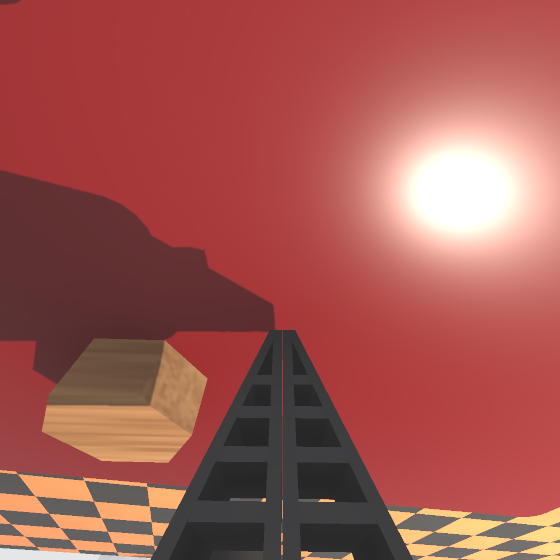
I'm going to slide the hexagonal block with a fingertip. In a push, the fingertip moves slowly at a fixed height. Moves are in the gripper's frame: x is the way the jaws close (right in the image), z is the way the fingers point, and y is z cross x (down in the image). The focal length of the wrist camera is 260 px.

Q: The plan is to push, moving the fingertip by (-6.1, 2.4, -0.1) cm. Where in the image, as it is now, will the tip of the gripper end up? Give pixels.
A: (127, 385)

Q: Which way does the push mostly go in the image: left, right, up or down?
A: left

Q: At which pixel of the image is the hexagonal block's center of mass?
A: (132, 402)

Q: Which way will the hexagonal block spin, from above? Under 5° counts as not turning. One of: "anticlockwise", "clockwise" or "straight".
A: anticlockwise
